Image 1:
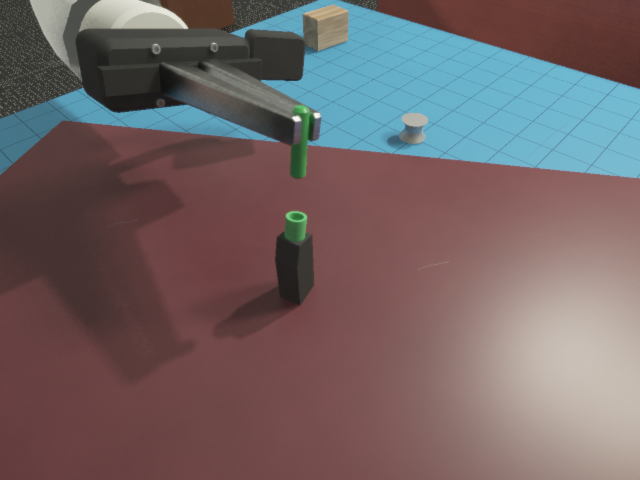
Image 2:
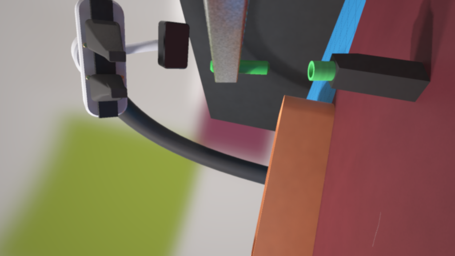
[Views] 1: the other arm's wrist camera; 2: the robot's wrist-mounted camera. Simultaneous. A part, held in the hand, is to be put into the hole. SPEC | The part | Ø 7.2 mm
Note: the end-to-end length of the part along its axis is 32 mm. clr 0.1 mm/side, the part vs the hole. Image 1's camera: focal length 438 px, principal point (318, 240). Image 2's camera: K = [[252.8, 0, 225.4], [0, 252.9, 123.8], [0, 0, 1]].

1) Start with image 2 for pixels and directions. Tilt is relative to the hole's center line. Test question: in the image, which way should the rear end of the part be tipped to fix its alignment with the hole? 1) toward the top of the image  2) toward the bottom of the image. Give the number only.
2

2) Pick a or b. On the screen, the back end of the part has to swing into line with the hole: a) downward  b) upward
a

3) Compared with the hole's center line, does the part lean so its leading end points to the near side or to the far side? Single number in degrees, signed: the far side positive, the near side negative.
-2

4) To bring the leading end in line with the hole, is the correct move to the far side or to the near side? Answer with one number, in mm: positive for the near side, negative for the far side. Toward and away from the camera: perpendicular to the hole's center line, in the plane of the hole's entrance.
2.4
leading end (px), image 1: (297, 176)
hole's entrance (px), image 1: (296, 216)
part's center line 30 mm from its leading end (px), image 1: (300, 111)
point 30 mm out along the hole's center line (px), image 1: (301, 158)
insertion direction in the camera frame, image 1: [-0.11, 0.84, 0.53]
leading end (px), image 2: (269, 67)
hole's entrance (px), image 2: (310, 70)
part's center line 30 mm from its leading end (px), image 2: (214, 65)
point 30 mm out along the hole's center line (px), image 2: (255, 70)
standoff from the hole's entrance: 22.2 mm
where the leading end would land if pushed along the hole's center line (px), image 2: (309, 68)
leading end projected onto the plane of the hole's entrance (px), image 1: (293, 218)
